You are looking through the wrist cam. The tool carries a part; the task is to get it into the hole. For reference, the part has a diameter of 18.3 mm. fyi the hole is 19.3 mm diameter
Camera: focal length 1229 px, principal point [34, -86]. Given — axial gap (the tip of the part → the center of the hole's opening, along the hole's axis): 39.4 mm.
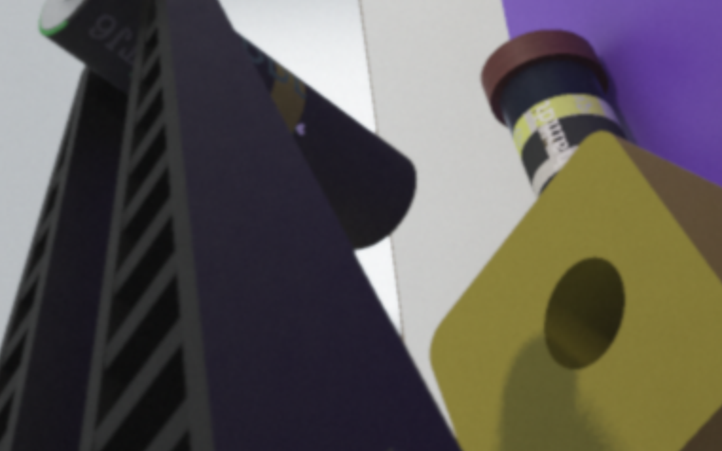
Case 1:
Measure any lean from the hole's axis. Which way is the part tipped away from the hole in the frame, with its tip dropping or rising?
dropping

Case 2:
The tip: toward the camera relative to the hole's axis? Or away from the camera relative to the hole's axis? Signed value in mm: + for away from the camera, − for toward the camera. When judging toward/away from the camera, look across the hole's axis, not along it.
3.8

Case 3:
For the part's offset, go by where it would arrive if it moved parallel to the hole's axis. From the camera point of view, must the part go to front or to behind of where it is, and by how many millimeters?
To front, 3.8 mm

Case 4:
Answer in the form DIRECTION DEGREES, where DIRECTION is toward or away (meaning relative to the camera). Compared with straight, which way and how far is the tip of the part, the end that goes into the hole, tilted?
away 8
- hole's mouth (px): [583, 312]
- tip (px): [376, 202]
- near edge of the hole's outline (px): [619, 329]
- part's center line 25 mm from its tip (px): [265, 122]
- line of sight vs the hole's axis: 54°
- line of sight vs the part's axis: 56°
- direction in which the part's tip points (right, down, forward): [0.78, 0.57, 0.24]
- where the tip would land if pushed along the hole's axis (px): [574, 292]
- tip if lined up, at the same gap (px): [381, 220]
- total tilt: 12°
